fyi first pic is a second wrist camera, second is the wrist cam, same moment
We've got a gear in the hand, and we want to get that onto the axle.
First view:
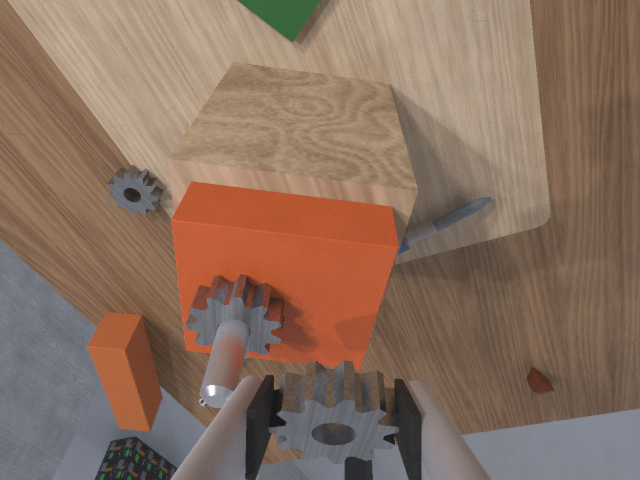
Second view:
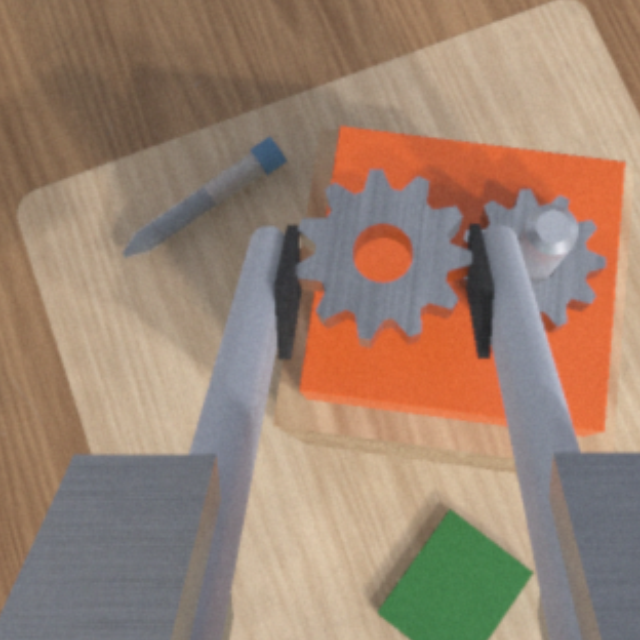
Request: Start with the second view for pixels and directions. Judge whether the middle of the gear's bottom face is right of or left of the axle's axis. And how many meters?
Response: Left, 0.0308 m
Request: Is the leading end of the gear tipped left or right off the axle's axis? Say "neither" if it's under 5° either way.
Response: neither
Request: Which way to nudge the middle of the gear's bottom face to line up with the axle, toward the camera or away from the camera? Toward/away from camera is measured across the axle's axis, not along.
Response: Away
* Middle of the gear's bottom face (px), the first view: (334, 396)
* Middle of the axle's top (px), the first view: (216, 401)
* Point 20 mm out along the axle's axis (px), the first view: (199, 471)
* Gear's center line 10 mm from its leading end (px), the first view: (333, 430)
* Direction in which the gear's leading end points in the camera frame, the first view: [0.04, -0.61, 0.79]
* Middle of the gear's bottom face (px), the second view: (383, 265)
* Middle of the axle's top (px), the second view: (553, 226)
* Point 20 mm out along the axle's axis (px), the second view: (572, 198)
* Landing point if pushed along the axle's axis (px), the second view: (383, 268)
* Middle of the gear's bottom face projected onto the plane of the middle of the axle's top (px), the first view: (334, 389)
